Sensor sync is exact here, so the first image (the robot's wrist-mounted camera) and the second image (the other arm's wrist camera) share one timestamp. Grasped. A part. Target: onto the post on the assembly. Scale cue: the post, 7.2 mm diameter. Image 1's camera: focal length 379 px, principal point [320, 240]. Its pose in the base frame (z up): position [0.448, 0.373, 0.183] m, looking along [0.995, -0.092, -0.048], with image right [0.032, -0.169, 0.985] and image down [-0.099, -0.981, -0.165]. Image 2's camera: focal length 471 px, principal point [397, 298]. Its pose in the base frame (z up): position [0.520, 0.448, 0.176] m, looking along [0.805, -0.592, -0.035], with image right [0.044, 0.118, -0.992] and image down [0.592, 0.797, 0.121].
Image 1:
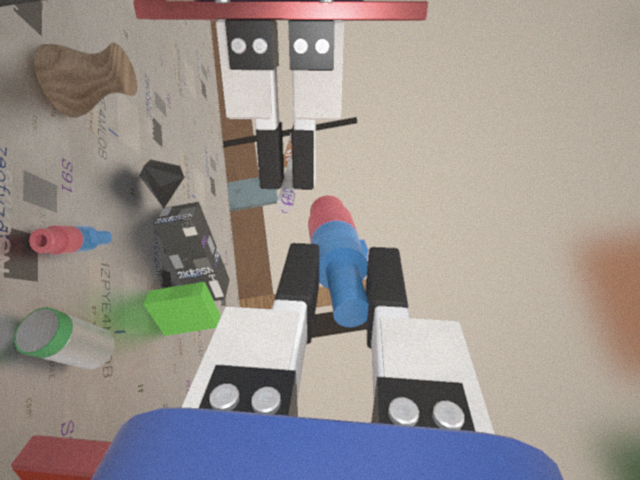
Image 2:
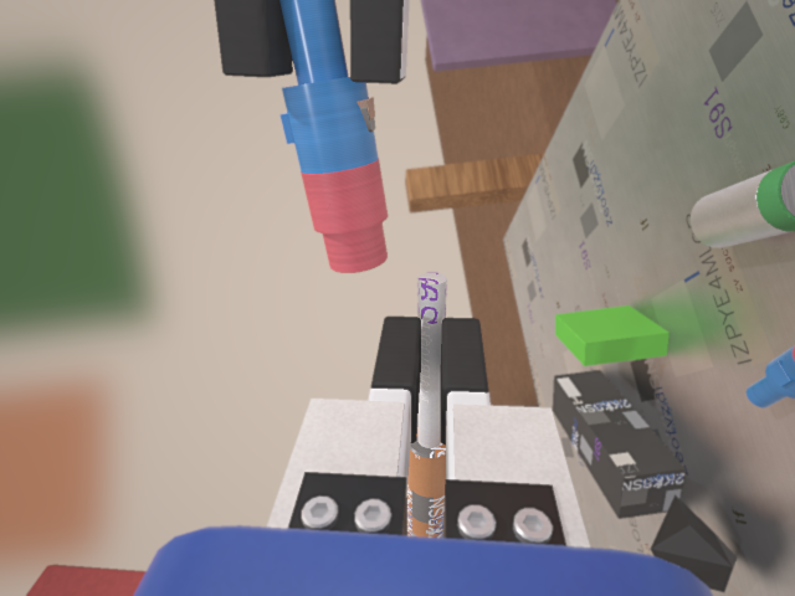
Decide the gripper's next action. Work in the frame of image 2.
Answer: Swing the part's back end 7 degrees to the right, pivoting on its leading end. Shift the part 18.3 mm to the right and 1.7 mm toward the viewer. Then slide it straight on.

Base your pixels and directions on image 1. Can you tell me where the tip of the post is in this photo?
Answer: [284, 205]

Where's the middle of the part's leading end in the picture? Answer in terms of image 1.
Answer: [327, 210]

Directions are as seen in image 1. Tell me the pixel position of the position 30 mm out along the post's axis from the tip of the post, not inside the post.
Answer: [276, 242]

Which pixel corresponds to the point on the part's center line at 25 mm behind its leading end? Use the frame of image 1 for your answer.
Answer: [335, 242]

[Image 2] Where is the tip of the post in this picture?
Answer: [432, 278]

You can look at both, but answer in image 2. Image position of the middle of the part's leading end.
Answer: [358, 261]

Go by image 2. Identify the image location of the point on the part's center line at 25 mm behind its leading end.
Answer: [339, 160]

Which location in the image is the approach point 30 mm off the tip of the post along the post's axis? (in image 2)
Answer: [434, 155]

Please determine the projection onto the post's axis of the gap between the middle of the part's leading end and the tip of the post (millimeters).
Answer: 4.2

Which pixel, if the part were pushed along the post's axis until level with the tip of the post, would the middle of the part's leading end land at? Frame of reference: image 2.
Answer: [359, 277]

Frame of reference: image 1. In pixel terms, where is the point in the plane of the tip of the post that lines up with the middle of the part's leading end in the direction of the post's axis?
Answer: [327, 206]

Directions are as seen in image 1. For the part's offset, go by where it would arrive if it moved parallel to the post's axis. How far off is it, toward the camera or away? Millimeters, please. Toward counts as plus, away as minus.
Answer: +2.5 mm

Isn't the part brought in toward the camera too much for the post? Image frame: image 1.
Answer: Yes

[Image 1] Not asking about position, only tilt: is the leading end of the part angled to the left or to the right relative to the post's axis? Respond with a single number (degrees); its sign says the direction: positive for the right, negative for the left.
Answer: -7
